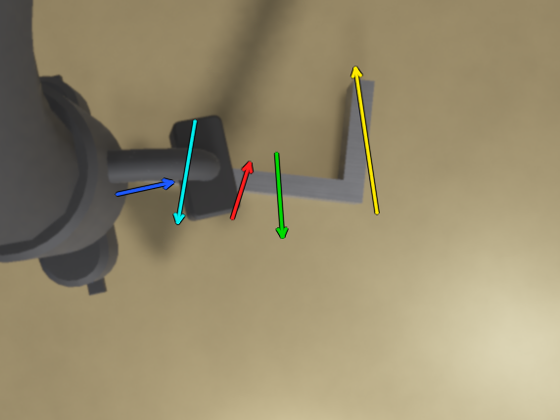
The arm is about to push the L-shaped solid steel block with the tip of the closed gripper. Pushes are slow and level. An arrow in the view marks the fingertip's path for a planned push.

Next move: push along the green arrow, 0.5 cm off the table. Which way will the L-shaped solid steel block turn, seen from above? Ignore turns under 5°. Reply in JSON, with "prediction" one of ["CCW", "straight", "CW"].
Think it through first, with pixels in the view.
The push goes from (276, 153) to (282, 236).
In the view, it goes mostly down.
The center of mass is at (277, 167).
The push's line passes through the center of mass.
Pushing down, through the center of mass, slides it with almost no turn.
Answer: {"prediction": "straight"}
